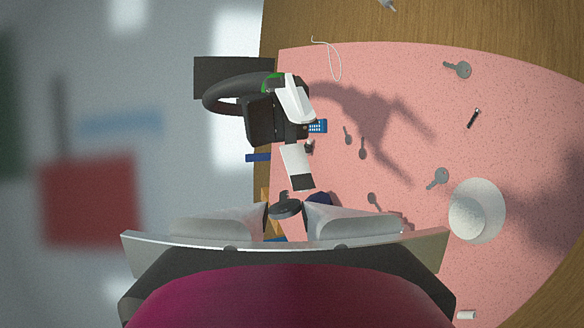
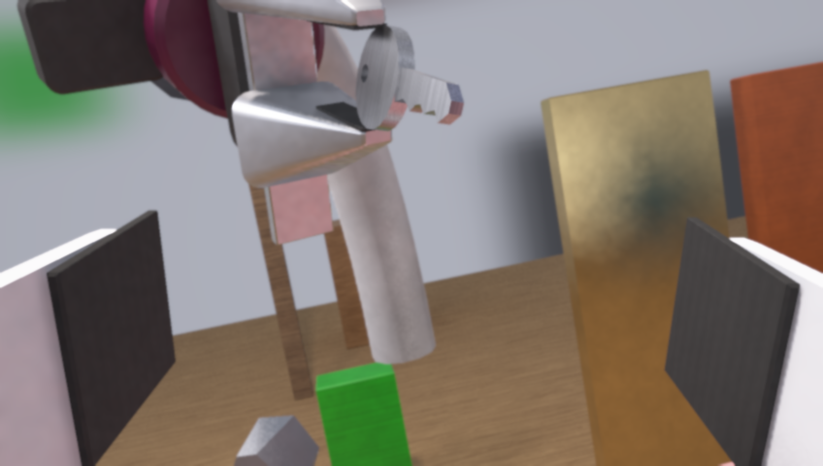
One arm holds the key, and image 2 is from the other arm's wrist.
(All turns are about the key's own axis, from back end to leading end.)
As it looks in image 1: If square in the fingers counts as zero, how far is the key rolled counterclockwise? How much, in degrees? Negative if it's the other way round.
15
